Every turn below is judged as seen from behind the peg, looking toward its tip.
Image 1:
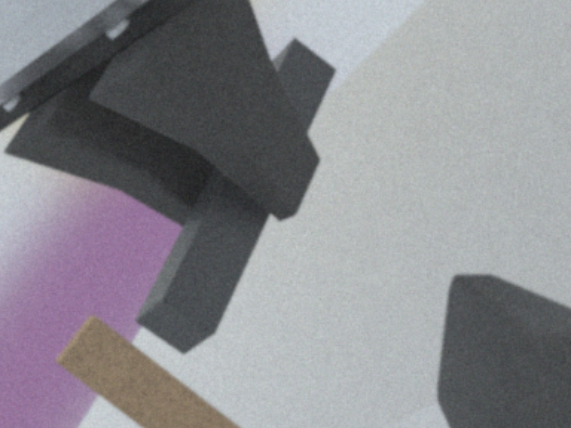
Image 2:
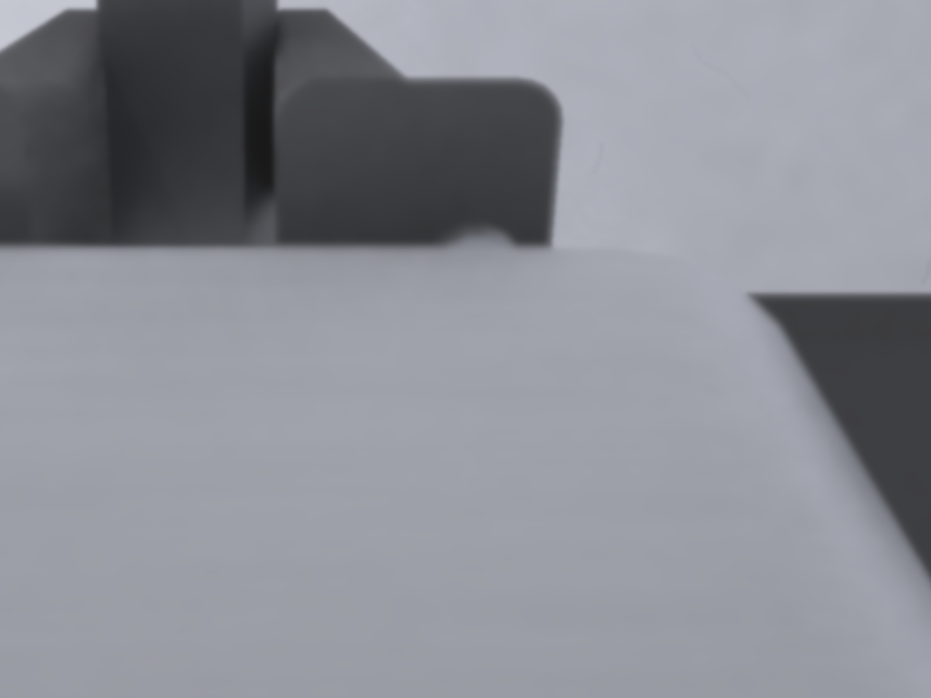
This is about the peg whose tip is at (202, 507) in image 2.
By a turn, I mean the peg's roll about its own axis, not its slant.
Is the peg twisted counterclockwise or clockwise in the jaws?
Clockwise
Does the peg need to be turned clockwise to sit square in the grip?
No
